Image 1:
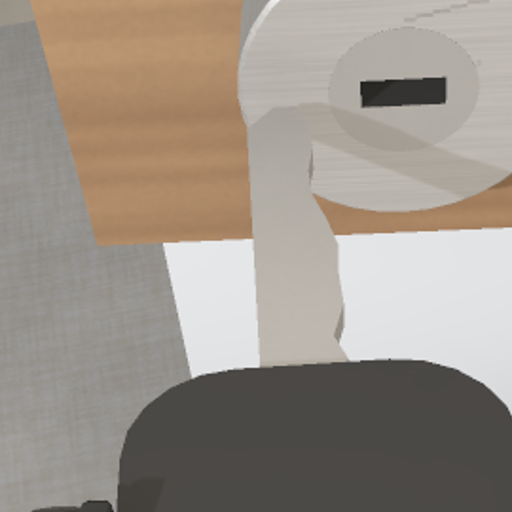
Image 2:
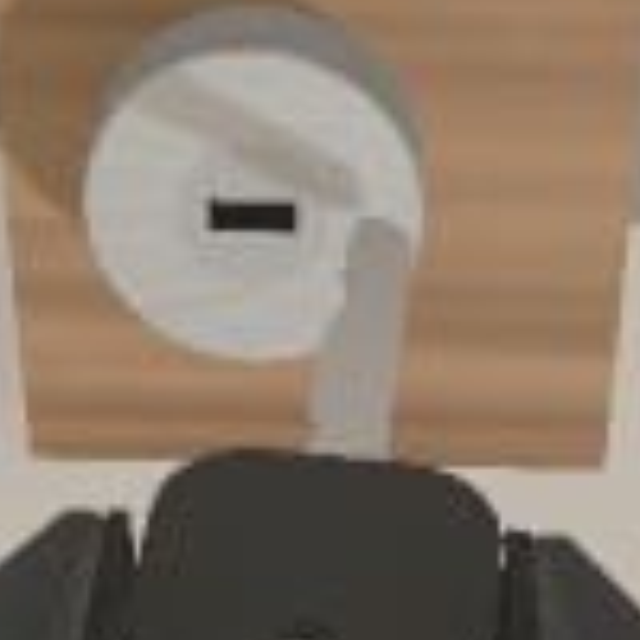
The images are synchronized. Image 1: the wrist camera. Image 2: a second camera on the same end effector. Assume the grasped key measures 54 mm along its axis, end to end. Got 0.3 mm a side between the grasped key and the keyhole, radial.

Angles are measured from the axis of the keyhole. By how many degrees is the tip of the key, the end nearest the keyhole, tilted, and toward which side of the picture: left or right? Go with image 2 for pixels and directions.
4° to the right
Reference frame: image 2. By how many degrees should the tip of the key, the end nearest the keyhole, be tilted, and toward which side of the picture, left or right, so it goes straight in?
4° to the left
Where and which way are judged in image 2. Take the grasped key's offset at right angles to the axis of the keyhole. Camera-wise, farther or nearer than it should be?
Nearer
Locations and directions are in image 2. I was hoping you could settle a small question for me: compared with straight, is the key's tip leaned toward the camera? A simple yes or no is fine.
Yes
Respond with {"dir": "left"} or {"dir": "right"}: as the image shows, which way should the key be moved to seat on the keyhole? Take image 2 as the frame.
{"dir": "left"}
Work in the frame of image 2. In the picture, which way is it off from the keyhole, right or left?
right
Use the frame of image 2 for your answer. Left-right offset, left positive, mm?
-9.7 mm
